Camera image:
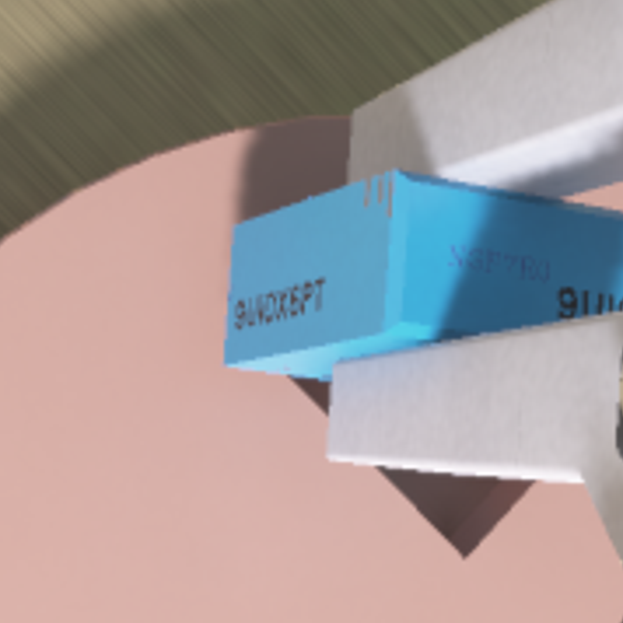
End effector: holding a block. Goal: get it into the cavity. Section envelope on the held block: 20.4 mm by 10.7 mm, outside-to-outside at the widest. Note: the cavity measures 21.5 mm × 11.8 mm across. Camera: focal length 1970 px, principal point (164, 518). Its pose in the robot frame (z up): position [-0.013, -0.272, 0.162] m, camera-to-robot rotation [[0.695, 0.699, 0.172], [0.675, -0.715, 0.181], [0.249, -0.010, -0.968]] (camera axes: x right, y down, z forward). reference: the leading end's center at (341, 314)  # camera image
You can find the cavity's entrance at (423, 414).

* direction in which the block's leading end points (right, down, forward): [-0.40, 0.02, 0.92]

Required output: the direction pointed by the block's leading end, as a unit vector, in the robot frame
[-0.11, -0.11, -0.99]

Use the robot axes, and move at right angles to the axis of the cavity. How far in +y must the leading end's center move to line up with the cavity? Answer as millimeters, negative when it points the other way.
0

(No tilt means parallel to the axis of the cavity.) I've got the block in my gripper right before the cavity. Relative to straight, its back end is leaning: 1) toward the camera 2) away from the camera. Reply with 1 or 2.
2

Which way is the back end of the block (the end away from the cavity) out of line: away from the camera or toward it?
Away from the camera

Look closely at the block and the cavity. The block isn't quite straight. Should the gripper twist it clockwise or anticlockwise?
clockwise
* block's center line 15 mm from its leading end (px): (443, 291)
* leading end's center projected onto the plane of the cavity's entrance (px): (329, 318)

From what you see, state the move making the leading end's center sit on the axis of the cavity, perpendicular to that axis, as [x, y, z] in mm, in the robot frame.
[10.9, 0.1, 0.0]
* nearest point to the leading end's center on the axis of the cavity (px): (436, 411)

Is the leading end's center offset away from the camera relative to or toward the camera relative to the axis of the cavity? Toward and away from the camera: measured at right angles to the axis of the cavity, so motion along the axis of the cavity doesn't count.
toward

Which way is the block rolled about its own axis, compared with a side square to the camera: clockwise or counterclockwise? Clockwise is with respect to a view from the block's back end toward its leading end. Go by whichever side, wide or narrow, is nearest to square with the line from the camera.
clockwise
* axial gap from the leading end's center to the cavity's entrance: 3 mm
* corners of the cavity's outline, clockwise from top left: (381, 266), (558, 456), (465, 560), (282, 370)
